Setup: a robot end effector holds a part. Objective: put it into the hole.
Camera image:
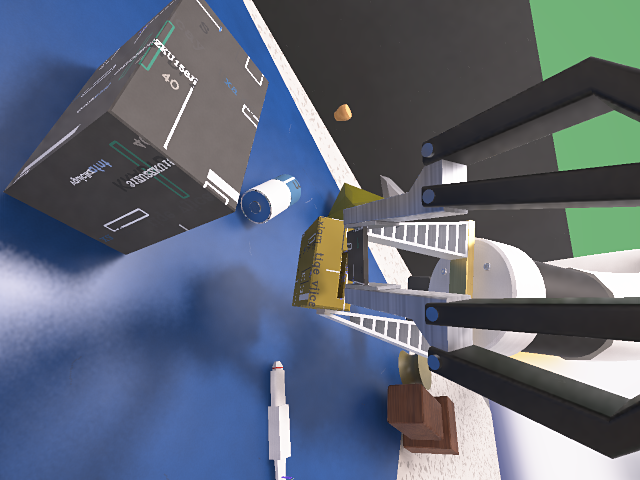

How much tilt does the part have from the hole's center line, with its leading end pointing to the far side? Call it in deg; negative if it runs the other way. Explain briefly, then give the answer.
If it were straight, the part would be seen about 20° from end-on
It's seen about 12° from end-on
Its tail end leans 20 - 12 = 8° to the near side, so its leading end points to the far side
Answer: 8
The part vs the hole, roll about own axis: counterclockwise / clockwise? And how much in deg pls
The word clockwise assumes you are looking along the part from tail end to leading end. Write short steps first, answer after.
Across its leading end, its midline runs from (348, 231) to (349, 280)
Matched to the hole, that would run from (352, 232) to (345, 279)
So it's rolled about 10° counterclockwise
Answer: 10° counterclockwise
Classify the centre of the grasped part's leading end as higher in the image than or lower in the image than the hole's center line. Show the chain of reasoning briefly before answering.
Leading end at (349, 255), hole at (342, 274)
Gap along the axis ≈ 8.3 mm
Pushed straight in, it lands at (344, 258)
Its miss has a component of 14.4 px toward the top of the picture
Scale that way ≈ 1.94 px/mm
Offset = 14.4 / 1.94 = 7.4 mm
Answer: Higher
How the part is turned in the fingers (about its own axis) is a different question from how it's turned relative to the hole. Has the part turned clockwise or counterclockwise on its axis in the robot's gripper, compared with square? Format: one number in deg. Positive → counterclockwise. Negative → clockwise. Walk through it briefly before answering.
Across its leading end, its midline runs from (348, 231) to (349, 280)
Square in the fingers, that would run from (348, 231) to (349, 280)
So it's rolled about 0°
Answer: 0
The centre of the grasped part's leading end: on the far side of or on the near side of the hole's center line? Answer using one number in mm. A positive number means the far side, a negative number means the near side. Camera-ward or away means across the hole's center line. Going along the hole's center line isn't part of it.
4.1
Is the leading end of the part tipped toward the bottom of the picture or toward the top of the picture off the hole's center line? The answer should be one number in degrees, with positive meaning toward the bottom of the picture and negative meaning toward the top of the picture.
-5
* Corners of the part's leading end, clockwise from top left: (346, 231), (351, 231), (351, 280), (347, 280)
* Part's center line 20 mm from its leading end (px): (358, 255)
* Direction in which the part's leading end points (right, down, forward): [-0.12, 0.05, 0.99]
